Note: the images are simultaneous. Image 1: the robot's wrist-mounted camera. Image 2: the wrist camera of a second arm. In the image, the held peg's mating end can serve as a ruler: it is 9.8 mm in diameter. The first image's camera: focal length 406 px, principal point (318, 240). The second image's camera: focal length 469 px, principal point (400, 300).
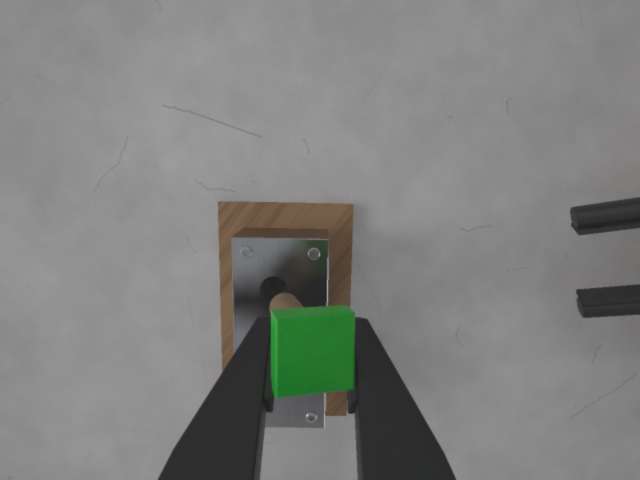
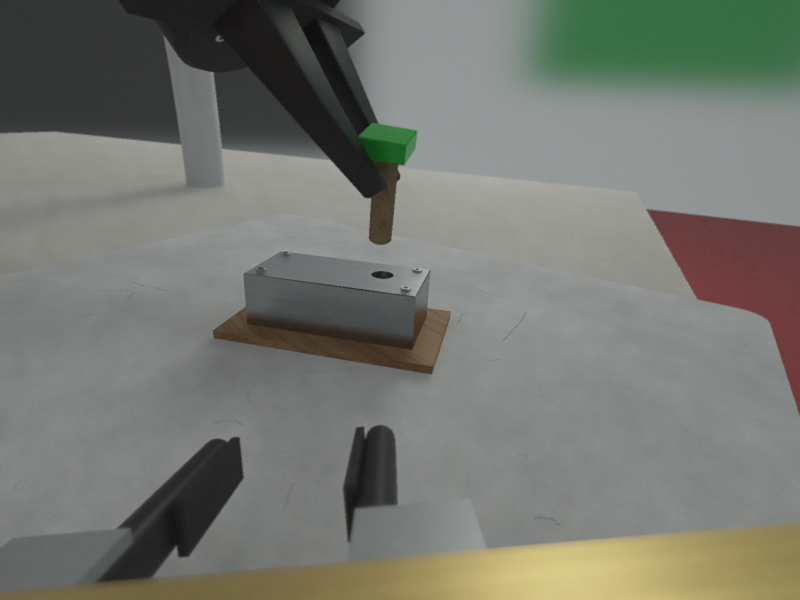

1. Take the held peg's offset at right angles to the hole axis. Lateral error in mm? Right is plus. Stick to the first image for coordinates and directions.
5.3 mm

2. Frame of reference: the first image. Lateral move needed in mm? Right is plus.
-5.3 mm

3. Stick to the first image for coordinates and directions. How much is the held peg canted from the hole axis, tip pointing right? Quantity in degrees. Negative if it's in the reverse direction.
-12

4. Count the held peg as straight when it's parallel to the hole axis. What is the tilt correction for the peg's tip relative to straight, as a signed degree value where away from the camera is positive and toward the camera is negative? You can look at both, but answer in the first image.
-10°
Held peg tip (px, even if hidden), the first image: (284, 306)
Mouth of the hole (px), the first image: (273, 289)
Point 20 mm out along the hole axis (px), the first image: (266, 307)
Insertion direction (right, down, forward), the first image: [0.00, -0.18, 0.98]
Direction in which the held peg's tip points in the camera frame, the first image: [-0.24, -0.08, 0.97]
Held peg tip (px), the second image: (379, 239)
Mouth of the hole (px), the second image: (382, 274)
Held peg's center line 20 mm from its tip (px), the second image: (383, 196)
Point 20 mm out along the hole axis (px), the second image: (384, 232)
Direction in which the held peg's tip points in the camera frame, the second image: [-0.09, 0.79, 0.61]
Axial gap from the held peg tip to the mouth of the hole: 17.9 mm
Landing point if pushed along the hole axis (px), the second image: (378, 278)
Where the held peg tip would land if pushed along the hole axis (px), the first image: (288, 290)

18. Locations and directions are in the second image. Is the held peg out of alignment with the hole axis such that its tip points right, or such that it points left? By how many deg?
2° left

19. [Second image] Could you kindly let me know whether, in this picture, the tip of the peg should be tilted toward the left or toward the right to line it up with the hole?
The tip should be tilted toward the right.

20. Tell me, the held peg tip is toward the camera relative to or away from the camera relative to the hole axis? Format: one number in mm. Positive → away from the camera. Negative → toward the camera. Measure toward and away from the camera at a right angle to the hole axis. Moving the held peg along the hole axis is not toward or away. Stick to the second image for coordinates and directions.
-5.2

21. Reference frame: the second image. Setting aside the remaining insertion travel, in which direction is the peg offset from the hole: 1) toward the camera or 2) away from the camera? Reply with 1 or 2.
1
